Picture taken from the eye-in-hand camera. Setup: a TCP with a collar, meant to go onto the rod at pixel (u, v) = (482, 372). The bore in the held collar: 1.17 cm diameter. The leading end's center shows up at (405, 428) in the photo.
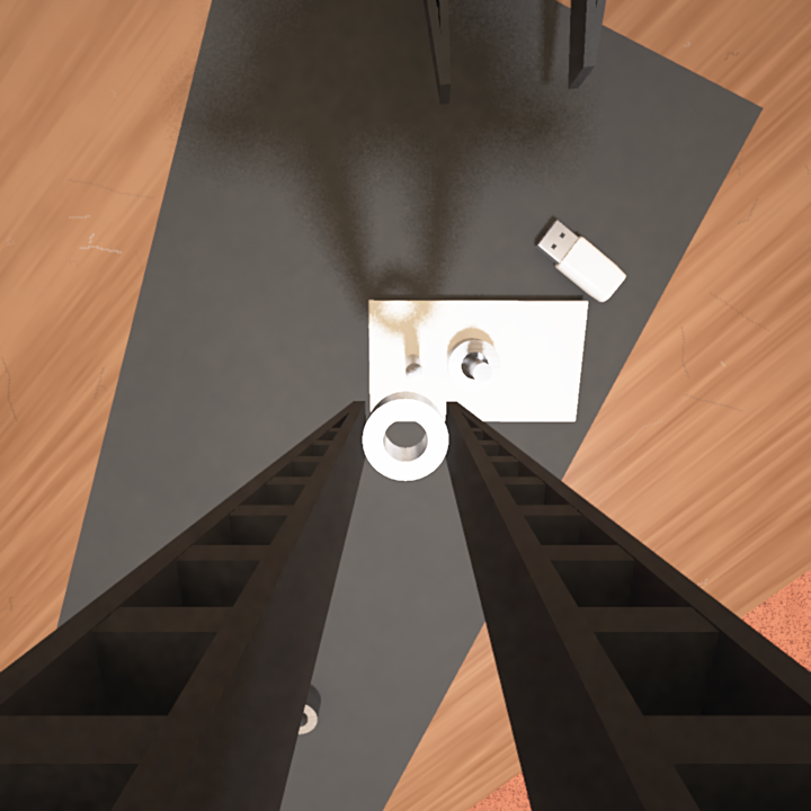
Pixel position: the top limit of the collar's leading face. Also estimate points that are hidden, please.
(405, 390)
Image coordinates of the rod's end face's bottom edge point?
(482, 382)
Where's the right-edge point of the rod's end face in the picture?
(492, 372)
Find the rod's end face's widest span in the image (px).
19
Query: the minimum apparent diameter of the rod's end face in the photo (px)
18
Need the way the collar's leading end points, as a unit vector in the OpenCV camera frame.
[0.00, -0.24, 0.97]
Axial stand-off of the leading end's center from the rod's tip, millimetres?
Hard to tell from nearly end-on: probably 27 to 43 mm. A look from the side would settle it.
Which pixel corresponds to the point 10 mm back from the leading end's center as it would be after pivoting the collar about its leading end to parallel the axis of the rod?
(405, 439)
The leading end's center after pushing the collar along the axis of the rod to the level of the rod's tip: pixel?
(405, 396)
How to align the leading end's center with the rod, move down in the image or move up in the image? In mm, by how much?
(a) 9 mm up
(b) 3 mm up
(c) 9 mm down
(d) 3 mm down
a
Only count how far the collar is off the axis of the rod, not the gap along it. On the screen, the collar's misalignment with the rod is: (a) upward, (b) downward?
(b) downward
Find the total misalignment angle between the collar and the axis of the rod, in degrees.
0
